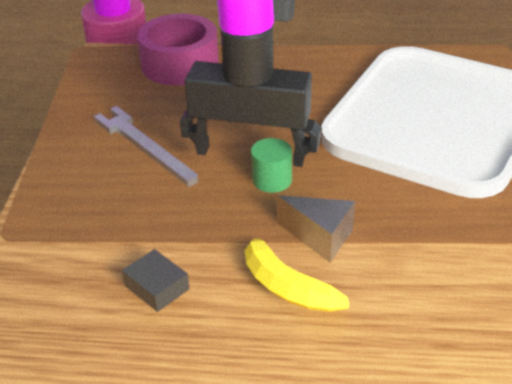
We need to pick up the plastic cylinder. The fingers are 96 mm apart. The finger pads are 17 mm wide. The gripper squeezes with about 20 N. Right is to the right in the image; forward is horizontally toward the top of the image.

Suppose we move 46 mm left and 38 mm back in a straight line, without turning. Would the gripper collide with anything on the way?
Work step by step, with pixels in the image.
Path of the gripper's tip: (250, 156) to (206, 179)
Height above the table: 26 mm to 26 mm
After 4 mm, a finger hits the plastic cylinder at (291, 163).
Answer: Yes
